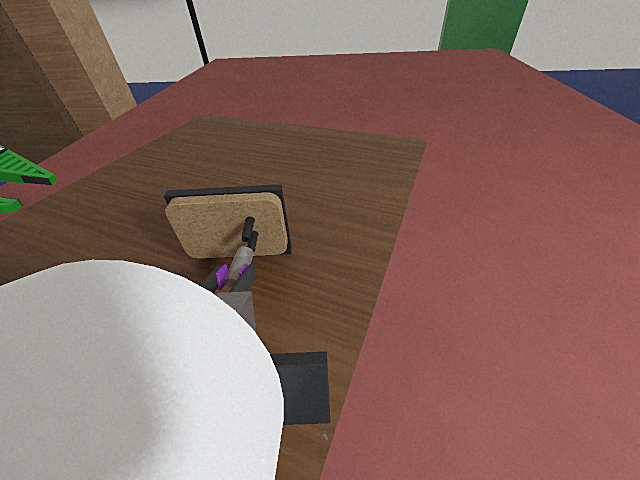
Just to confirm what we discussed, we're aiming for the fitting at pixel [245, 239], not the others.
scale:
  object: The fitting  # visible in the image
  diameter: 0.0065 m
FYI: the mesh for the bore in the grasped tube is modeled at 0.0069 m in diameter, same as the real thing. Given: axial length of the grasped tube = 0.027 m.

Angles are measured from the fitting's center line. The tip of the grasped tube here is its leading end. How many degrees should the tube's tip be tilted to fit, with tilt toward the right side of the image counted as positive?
-6.4°

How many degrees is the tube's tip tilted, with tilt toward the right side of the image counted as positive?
6.4°

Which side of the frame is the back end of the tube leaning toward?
Left

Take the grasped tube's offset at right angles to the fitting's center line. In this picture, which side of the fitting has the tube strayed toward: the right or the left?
It has strayed toward the right.

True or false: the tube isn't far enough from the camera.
False

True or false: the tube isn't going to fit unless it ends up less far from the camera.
True
